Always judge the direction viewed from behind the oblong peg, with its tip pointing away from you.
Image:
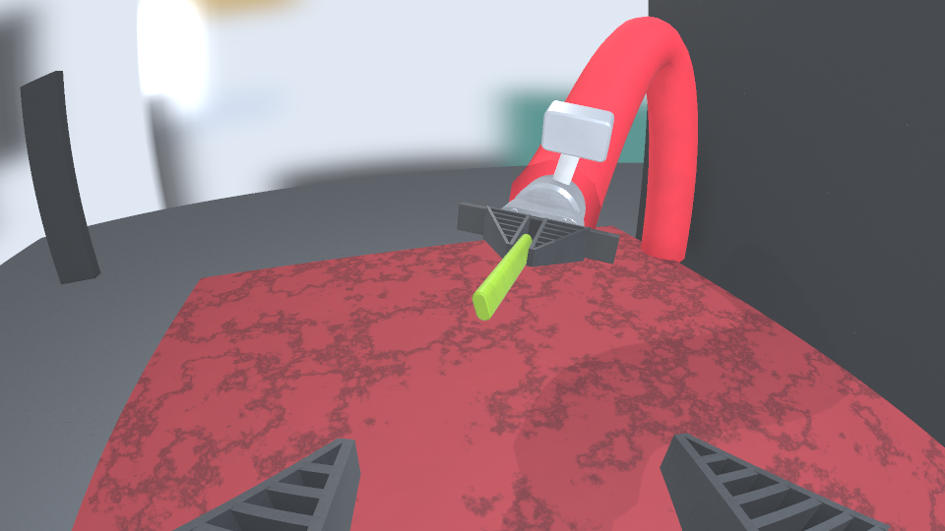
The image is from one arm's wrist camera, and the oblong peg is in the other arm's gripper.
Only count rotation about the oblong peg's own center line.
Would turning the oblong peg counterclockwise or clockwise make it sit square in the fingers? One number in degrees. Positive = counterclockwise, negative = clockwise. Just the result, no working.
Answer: 22.2

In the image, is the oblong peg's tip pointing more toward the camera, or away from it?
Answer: toward
